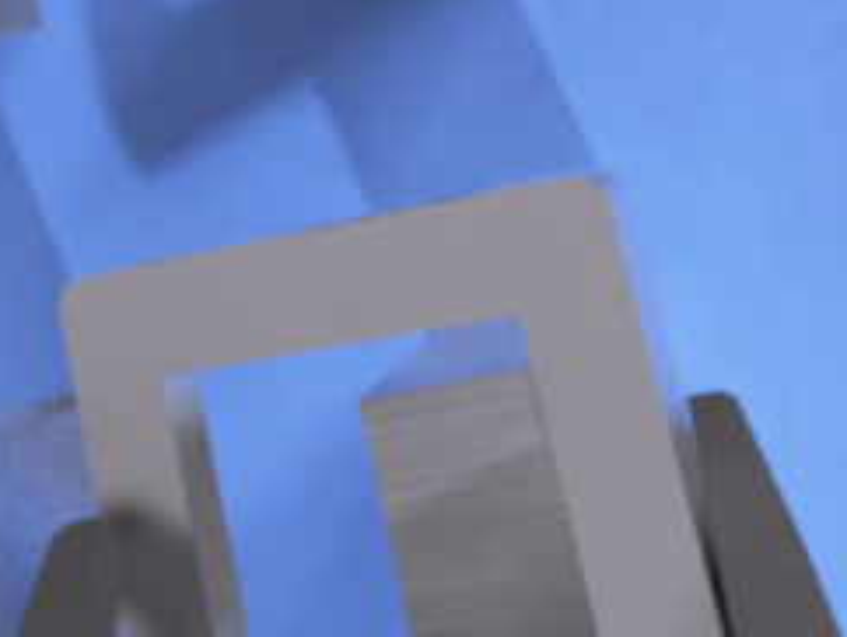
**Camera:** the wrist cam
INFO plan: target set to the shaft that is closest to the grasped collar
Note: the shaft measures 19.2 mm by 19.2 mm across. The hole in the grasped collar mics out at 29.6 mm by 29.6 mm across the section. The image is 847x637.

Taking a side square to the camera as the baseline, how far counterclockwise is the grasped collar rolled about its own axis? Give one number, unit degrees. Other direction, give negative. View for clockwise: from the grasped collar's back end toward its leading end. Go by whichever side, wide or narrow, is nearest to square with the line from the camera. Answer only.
-27

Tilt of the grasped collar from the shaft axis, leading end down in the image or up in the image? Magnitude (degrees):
Up, 2 deg

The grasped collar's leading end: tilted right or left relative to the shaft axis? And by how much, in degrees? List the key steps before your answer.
Leading end at [406, 543]
10 mm back along its center line: [343, 597]
If it were straight, that would be at [366, 595]
The difference has a component of 24.8 px left
At about 14.63 px/mm, that's 24.8 / 14.63 = 1.7 mm
Its back end leans asin(1.7 / 10) = 10° that way, so its leading end points right
Answer: Right, 10 deg

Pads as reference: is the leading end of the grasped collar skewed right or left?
Right

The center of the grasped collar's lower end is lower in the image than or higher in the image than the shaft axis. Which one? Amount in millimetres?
Lower, 1.0 mm

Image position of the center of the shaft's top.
[507, 510]

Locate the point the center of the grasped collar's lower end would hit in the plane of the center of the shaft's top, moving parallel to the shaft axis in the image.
[427, 516]
